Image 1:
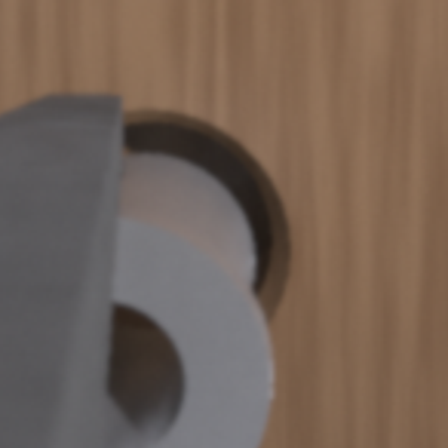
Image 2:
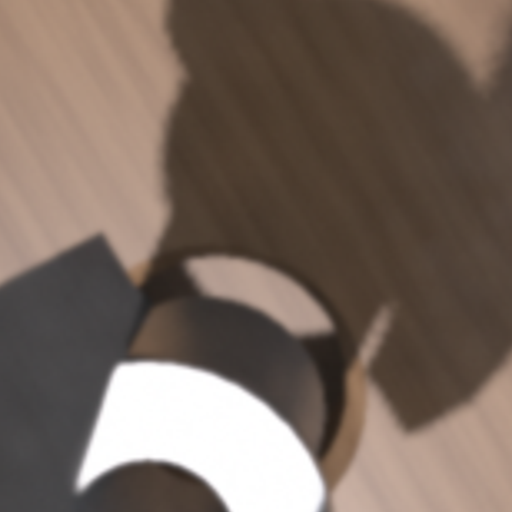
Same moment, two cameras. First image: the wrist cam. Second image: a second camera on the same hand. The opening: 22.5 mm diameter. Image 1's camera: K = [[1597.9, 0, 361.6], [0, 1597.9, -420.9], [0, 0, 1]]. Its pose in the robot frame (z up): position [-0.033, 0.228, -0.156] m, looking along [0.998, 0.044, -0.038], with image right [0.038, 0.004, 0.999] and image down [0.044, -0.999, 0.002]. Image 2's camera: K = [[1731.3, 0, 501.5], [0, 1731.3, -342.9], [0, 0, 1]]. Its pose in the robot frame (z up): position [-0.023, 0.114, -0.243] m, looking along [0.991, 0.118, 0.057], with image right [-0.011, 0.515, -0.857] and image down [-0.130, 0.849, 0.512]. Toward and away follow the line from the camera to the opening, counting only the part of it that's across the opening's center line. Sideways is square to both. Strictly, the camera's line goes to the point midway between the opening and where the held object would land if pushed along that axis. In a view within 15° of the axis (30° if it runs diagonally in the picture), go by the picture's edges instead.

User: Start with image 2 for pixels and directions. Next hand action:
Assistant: It's lined up and straight, so guide it straight in.
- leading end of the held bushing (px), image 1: (147, 259)
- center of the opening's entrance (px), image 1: (150, 247)
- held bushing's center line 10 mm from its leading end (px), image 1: (127, 315)
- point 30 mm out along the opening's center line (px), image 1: (81, 437)
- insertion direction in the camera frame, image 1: [0.04, -0.05, 1.00]
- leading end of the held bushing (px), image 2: (208, 409)
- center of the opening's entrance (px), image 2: (215, 394)
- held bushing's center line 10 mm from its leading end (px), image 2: (182, 470)
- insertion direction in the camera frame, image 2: [0.04, -0.05, 1.00]
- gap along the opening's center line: 0.0024 m
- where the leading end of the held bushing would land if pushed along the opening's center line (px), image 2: (214, 396)
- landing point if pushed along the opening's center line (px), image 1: (151, 247)
